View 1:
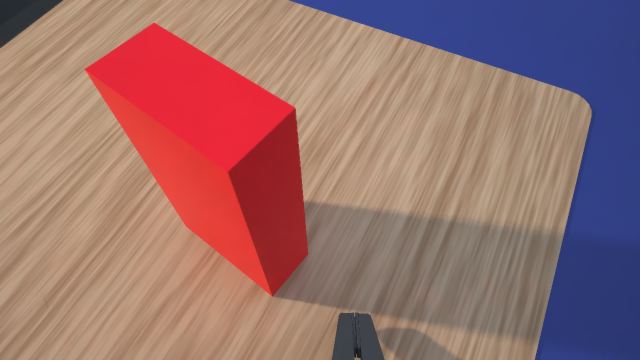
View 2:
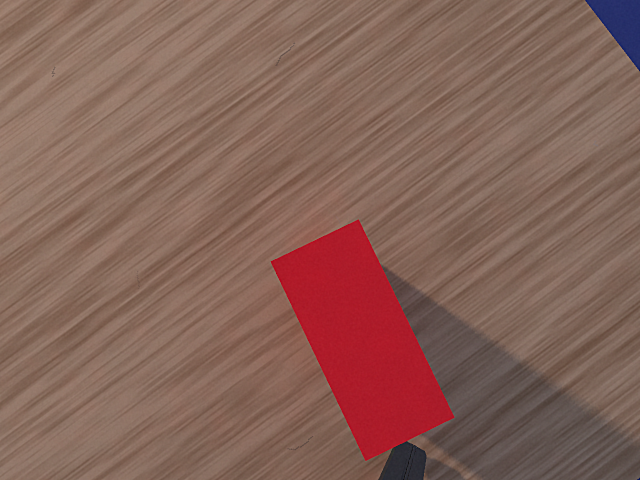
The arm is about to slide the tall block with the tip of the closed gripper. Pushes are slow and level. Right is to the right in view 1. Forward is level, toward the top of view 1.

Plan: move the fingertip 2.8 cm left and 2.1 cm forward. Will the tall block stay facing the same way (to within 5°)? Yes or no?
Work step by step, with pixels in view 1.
The push goes from [354, 317] to [282, 262].
In view 1, it goes mostly left.
The center of mass is at [224, 184]. Projected to the push's height, it's at [242, 231].
The push's line passes through the center of mass.
Pushing left, through the center of mass, slides it with almost no turn.
Answer: Yes

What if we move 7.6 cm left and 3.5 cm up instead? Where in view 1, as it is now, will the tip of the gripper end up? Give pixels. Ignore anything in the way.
[109, 288]

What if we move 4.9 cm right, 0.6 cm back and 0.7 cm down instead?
[485, 337]
